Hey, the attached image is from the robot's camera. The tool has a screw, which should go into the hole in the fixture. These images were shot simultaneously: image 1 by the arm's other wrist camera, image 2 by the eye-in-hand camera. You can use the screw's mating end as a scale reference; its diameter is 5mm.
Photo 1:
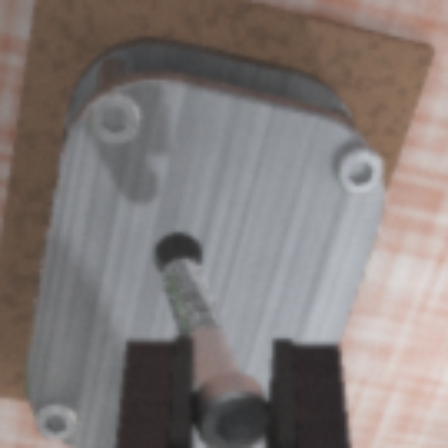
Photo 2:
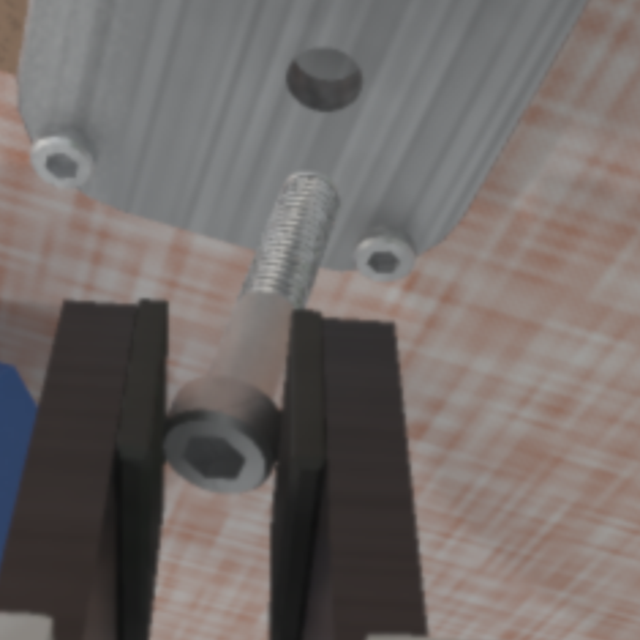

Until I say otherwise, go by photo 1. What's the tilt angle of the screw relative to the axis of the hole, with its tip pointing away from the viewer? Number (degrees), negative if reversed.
-7
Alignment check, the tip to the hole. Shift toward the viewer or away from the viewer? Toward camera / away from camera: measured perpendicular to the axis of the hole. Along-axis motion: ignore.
Away
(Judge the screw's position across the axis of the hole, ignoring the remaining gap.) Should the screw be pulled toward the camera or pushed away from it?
pushed
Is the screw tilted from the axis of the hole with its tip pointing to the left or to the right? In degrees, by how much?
Left, 7 degrees
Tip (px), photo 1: (181, 275)
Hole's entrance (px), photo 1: (178, 255)
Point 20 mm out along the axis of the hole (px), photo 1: (186, 326)
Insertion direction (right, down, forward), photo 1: [-0.07, -0.55, 0.83]
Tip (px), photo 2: (311, 195)
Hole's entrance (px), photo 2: (324, 80)
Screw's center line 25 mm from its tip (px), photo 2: (231, 411)
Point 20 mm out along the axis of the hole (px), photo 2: (301, 247)
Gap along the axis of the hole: 11.5 mm
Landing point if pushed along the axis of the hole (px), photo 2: (324, 104)
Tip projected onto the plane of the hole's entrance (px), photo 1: (176, 238)
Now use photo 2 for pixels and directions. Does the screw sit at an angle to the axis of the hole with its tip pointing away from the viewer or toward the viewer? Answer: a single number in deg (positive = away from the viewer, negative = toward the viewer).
6
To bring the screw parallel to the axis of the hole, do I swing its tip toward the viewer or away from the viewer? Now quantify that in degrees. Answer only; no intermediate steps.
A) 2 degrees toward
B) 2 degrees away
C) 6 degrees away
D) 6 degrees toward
D
